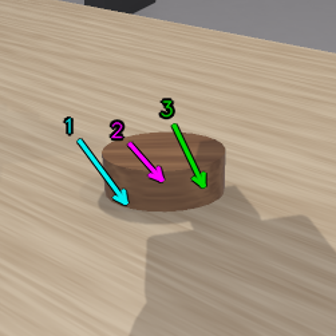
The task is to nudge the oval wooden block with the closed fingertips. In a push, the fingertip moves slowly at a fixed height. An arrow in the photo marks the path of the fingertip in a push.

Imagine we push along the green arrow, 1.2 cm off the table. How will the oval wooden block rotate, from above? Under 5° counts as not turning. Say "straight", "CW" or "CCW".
CW

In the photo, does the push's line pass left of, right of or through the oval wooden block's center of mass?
Right of it

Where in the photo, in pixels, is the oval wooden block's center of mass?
(163, 170)

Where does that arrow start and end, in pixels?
From (174, 125) to (203, 185)
